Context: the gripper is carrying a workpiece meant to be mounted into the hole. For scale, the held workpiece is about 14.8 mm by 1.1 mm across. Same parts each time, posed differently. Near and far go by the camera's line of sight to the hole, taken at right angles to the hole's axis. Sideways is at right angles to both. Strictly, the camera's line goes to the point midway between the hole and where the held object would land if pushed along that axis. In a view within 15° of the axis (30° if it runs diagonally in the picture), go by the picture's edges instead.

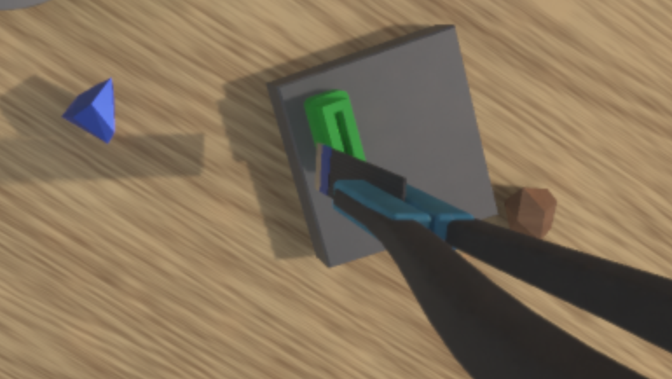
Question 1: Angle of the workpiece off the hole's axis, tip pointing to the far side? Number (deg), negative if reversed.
+2

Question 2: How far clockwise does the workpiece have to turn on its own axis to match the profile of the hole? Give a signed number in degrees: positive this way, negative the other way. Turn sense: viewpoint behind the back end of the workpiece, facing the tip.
-19

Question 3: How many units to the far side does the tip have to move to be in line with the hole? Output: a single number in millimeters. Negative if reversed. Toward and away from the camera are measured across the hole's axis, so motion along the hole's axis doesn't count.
+4

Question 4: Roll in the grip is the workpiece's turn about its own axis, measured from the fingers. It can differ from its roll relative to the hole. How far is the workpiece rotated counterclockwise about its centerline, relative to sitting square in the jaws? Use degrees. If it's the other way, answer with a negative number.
+1

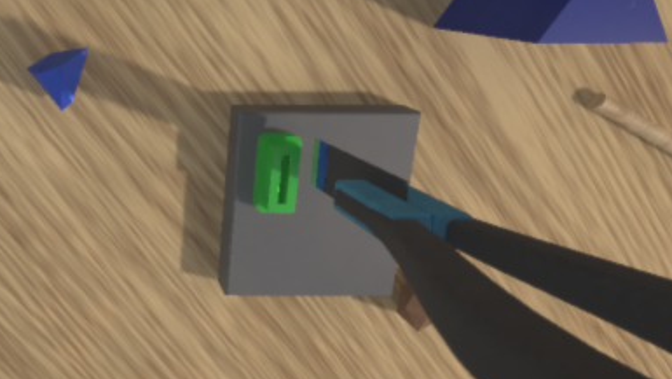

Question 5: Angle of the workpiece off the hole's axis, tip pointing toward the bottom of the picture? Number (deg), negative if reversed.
+4

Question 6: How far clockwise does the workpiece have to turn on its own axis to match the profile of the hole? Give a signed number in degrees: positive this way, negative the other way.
0

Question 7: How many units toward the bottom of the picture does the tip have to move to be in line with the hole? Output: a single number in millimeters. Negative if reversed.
+7

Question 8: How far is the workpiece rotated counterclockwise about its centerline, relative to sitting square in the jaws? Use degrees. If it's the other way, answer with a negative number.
0

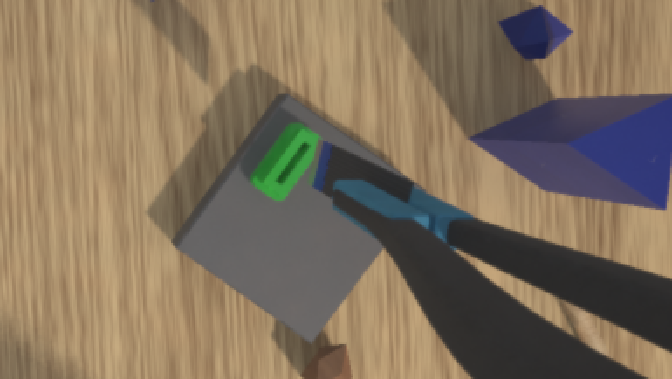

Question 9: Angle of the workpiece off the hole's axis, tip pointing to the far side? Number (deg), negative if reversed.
-5

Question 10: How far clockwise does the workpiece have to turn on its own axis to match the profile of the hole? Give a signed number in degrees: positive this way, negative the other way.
+27

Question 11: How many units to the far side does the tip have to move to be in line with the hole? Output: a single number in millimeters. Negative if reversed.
-2

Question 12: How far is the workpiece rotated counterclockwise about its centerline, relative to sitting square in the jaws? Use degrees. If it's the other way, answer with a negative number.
-8

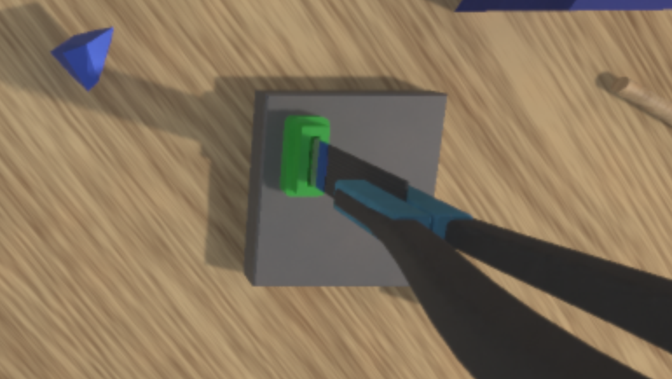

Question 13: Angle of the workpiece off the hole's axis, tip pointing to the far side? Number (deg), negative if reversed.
0

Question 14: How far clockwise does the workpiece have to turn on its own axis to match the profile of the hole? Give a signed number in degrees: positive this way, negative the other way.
0

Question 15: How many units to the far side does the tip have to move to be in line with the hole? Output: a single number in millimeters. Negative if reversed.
0

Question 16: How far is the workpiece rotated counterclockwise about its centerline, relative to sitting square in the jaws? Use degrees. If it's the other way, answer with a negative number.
0

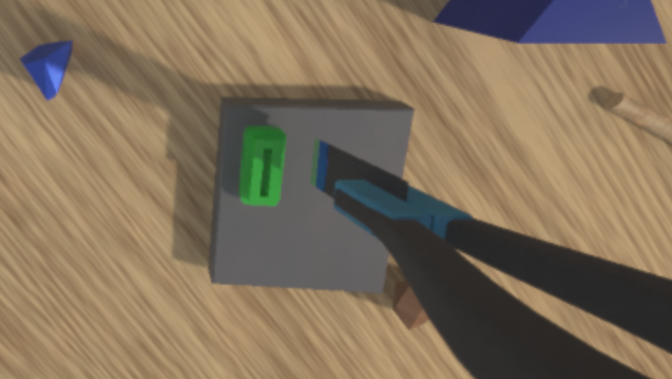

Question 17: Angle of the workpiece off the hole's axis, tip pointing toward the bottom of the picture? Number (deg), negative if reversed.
+6

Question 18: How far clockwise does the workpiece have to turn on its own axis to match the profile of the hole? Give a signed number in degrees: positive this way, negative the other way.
0

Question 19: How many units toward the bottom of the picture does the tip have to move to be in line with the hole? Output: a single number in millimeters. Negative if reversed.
+6

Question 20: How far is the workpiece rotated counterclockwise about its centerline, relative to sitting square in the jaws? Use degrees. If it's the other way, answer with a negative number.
0

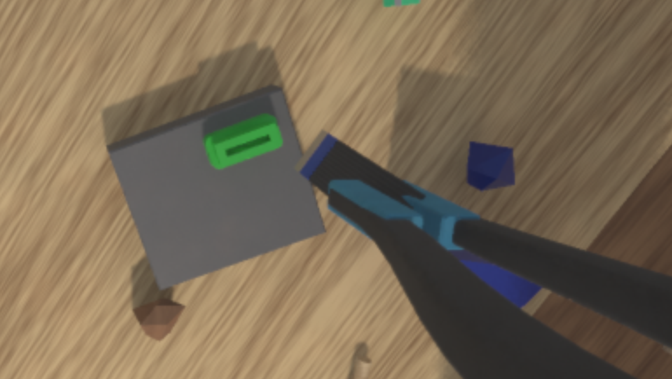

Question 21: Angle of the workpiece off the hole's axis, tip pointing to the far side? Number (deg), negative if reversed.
-6

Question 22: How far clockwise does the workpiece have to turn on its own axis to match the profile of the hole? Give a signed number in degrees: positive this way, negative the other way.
+39

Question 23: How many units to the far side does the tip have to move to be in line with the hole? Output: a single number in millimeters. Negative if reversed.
-8

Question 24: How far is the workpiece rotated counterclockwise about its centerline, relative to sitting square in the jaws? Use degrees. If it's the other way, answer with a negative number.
-30
